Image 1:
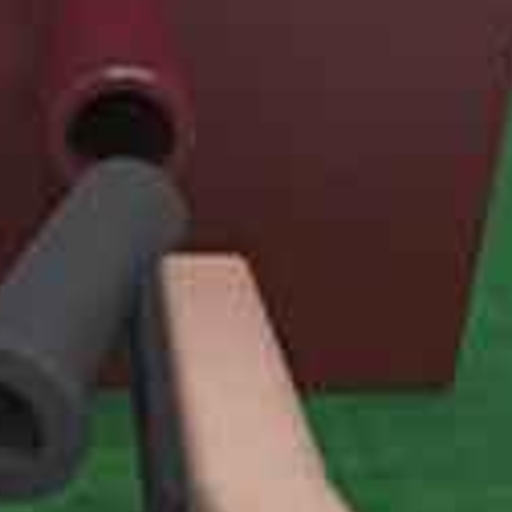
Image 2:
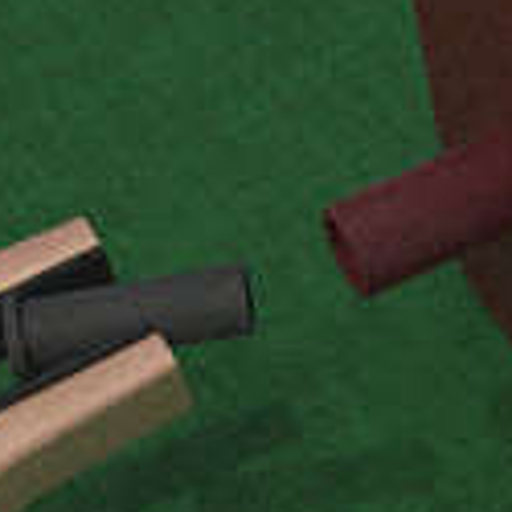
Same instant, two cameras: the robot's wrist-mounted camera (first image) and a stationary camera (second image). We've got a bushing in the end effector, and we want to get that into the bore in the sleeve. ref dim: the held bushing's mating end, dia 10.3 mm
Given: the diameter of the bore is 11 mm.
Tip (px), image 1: [129, 211]
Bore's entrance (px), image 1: [120, 140]
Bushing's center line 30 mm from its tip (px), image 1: [5, 400]
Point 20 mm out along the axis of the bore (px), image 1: [133, 238]
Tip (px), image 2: [249, 297]
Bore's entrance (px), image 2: [344, 254]
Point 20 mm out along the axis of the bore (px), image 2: [216, 312]
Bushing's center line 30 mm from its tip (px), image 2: [35, 335]
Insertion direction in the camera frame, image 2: [0.84, -0.42, 0.34]
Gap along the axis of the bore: 14.9 mm
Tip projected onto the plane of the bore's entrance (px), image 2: [343, 254]
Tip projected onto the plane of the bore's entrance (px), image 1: [120, 140]

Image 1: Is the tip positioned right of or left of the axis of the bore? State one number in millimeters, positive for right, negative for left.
0.0

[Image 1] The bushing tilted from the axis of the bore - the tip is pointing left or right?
Right

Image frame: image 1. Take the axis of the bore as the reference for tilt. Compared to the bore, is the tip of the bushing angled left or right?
Right.

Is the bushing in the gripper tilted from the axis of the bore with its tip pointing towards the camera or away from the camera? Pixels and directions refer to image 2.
Towards
